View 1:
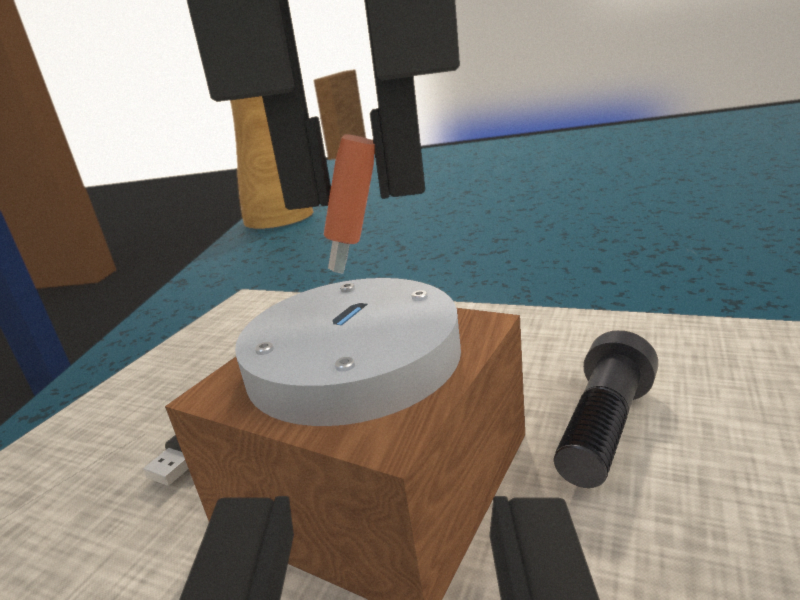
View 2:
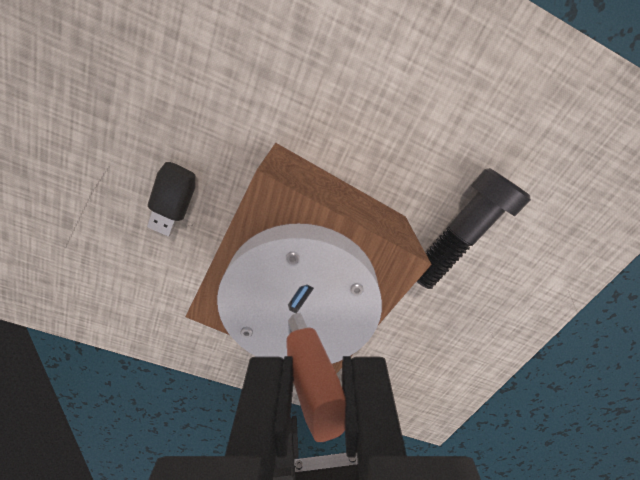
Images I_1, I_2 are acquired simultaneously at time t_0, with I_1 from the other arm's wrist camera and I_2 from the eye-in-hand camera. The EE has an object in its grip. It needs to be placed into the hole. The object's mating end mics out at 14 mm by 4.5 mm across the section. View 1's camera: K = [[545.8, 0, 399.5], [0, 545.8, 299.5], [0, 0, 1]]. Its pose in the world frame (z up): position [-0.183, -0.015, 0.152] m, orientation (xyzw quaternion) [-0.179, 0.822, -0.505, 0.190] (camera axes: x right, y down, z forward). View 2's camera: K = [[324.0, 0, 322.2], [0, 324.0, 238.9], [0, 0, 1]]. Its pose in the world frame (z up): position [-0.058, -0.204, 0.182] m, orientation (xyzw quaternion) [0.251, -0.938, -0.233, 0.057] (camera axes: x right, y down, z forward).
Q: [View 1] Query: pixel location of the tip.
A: (337, 264)
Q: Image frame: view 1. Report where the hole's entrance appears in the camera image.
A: (348, 313)
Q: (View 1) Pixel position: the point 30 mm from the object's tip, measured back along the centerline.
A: (355, 160)
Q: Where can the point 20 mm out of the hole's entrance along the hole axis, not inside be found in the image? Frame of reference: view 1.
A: (336, 251)
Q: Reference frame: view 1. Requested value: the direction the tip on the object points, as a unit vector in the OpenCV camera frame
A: [-0.20, 0.91, 0.36]
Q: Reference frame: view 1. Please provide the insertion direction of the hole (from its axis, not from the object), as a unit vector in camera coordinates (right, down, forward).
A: [0.13, 0.90, 0.42]
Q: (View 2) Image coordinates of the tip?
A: (294, 330)
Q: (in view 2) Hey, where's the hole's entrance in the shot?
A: (299, 298)
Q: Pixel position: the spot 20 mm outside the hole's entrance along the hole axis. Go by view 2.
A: (294, 336)
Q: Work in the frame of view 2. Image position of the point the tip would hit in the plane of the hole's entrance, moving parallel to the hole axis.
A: (298, 300)
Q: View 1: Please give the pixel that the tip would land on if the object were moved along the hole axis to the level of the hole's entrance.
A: (347, 314)
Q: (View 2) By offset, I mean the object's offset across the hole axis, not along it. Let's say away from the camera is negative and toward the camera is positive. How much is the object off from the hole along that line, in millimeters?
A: -1 mm
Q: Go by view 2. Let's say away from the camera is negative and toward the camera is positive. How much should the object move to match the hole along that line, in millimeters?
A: +1 mm
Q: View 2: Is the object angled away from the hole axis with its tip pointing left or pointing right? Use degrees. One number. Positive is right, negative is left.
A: -19
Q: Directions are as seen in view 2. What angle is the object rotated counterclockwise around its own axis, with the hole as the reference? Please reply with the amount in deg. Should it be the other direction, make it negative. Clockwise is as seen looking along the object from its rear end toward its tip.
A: +30
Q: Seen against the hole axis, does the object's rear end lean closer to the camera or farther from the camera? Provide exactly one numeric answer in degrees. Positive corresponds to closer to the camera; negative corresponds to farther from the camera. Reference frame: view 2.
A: +6
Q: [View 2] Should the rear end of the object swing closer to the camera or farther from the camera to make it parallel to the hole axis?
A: Farther
